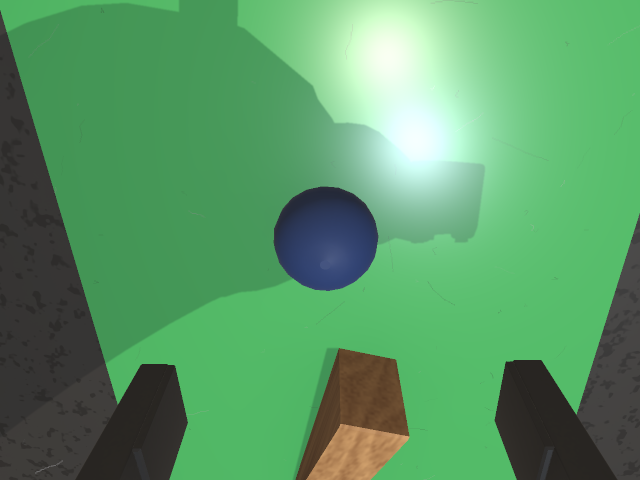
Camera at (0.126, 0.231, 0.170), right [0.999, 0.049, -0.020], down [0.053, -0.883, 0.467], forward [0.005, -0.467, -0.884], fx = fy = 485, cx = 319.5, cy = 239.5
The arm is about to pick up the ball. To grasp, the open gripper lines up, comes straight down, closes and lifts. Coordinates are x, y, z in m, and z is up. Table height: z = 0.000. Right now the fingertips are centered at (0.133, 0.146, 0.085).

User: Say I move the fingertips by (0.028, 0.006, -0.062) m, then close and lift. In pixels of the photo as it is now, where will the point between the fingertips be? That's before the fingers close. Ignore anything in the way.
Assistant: (417, 249)

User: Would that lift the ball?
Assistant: No.

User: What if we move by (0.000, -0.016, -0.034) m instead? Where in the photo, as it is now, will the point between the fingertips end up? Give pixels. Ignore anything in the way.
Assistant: (334, 347)

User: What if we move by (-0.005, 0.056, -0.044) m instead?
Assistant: (331, 110)

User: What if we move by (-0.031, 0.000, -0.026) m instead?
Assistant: (230, 319)

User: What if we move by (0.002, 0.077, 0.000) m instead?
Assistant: (383, 47)
